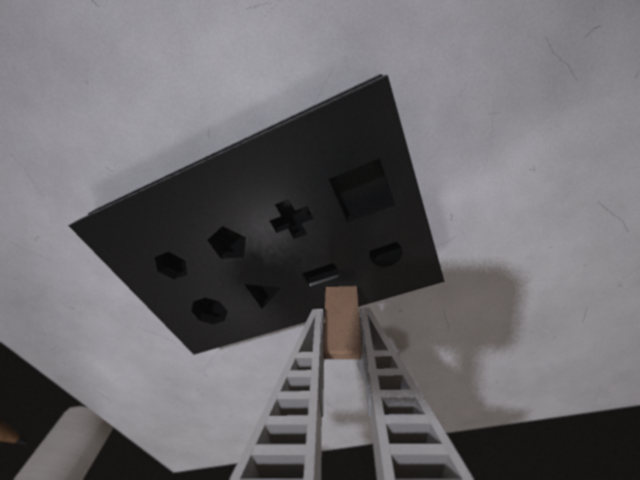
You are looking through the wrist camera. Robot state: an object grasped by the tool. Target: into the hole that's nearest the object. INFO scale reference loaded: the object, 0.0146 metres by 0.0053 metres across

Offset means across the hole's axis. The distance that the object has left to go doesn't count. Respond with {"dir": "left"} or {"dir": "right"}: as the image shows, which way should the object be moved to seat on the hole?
{"dir": "left"}
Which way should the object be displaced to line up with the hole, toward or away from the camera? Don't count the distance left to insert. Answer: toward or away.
toward
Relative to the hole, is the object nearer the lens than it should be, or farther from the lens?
Farther
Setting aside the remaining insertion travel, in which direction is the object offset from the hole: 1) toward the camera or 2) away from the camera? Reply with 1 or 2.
2
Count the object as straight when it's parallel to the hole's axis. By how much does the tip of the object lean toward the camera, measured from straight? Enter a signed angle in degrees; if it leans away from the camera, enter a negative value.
3°
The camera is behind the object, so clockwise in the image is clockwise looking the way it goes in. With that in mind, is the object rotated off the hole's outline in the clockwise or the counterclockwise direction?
It's rotated off in the clockwise direction.
